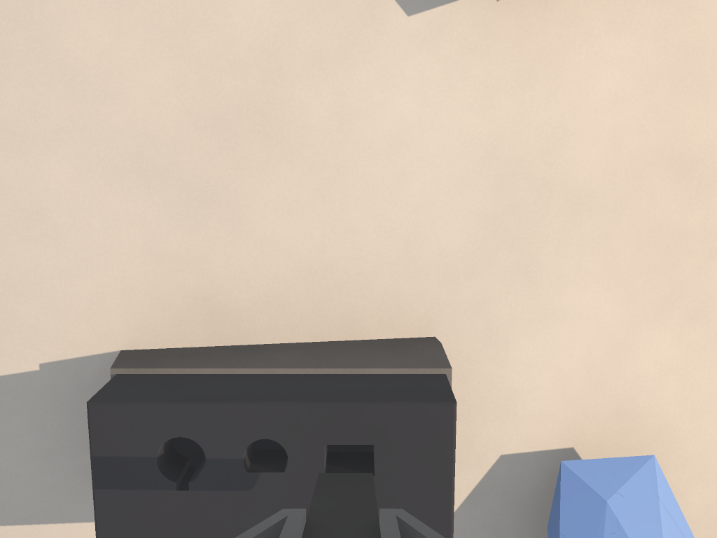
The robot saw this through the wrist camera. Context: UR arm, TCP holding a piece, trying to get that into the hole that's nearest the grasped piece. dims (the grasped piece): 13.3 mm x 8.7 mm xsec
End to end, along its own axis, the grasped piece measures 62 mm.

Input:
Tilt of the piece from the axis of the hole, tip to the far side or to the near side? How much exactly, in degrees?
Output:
Far side, 15 degrees

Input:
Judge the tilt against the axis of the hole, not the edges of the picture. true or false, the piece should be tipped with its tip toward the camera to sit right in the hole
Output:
true

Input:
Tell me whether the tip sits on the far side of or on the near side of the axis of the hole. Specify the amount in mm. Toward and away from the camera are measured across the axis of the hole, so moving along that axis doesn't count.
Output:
Far side, 0.4 mm

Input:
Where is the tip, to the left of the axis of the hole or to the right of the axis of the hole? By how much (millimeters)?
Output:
Left, 0.7 mm

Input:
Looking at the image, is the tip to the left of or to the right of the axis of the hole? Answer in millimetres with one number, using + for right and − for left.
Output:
-0.7

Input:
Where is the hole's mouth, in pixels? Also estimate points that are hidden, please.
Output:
[349, 460]

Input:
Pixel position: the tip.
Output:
[345, 489]

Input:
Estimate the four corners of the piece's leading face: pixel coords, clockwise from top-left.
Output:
[322, 475], [369, 475], [369, 504], [322, 504]

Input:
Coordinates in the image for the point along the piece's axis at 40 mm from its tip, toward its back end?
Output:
[343, 534]

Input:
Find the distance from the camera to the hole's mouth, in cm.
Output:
19.9 cm

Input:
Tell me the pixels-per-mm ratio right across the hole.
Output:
3.7

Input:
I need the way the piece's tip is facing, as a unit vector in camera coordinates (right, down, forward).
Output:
[0.00, 0.10, 1.00]

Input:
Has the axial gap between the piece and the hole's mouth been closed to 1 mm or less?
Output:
No

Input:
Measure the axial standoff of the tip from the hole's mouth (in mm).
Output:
15.9 mm

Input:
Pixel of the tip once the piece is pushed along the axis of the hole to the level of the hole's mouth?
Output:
[346, 461]

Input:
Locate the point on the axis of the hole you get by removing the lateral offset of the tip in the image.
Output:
[349, 488]
